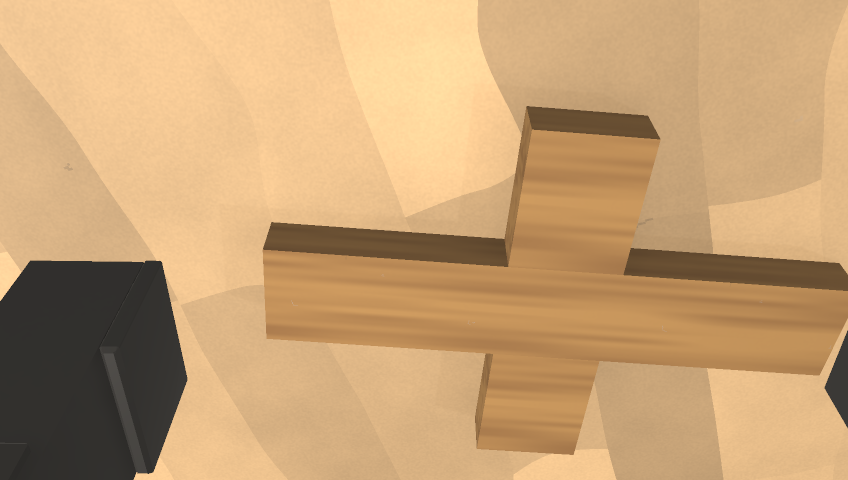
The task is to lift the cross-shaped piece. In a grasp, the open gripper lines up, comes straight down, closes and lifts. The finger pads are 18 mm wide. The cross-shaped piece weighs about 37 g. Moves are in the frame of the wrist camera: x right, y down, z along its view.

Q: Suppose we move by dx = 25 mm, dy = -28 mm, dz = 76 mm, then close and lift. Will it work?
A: Yes.

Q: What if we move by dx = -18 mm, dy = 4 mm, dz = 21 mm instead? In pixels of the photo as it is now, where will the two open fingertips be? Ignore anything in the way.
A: (100, 337) and (646, 344)
